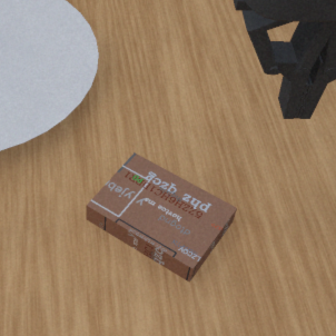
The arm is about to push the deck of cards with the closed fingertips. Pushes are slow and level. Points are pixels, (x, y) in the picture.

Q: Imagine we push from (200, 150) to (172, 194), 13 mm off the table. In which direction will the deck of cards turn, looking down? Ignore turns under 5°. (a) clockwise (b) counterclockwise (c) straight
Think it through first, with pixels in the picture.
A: In the picture, it goes mostly down.
The center of mass is at (160, 213).
The push's line passes through the center of mass.
Pushing down, through the center of mass, slides it with almost no turn.
Answer: c
